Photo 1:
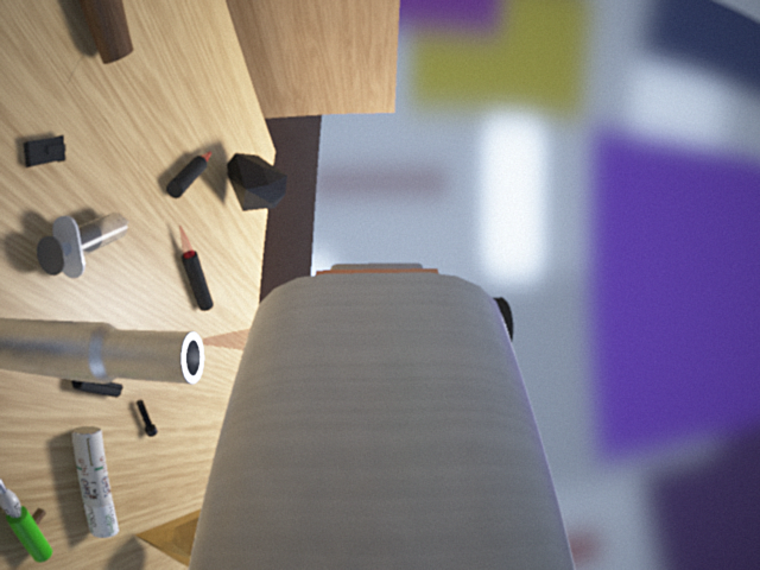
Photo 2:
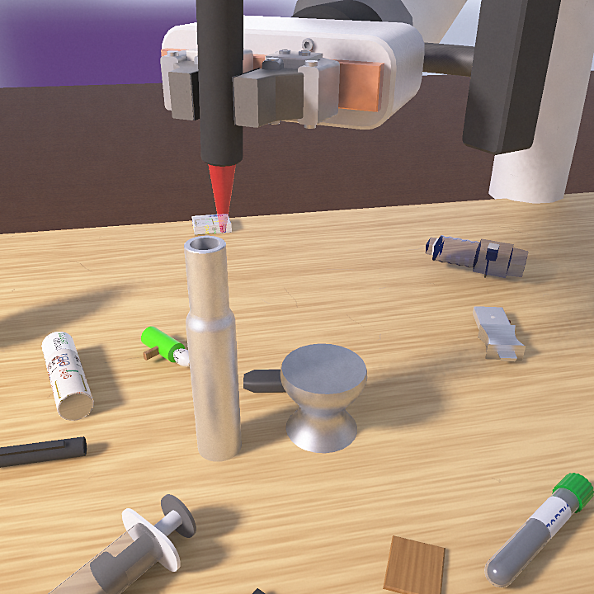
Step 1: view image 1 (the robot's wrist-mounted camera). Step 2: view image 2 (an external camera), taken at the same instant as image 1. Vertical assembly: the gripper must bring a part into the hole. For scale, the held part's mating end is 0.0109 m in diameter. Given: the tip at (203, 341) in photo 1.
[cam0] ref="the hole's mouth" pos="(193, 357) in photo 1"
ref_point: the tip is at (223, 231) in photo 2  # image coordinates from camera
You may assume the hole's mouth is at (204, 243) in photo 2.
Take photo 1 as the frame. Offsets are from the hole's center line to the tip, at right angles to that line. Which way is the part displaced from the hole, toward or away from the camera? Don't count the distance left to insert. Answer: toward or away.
toward
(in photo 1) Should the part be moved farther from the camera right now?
Yes
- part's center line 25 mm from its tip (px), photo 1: (280, 338)
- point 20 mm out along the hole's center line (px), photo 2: (201, 197)
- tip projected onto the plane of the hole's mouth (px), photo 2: (223, 246)
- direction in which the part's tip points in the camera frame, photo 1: [-1.00, 0.07, 0.01]
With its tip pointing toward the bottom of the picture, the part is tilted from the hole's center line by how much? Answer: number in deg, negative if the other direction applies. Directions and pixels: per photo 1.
3
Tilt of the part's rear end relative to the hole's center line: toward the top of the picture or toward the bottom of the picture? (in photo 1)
up
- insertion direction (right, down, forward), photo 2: [-0.01, 0.87, 0.49]
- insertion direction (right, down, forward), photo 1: [-1.00, 0.01, -0.01]
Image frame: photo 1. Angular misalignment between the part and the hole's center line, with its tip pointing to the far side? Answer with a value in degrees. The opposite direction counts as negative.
2
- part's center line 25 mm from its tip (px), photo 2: (222, 172)
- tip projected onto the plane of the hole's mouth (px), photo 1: (184, 340)
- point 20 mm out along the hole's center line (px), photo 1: (250, 359)
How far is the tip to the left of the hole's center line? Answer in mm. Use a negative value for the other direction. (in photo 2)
-7.7
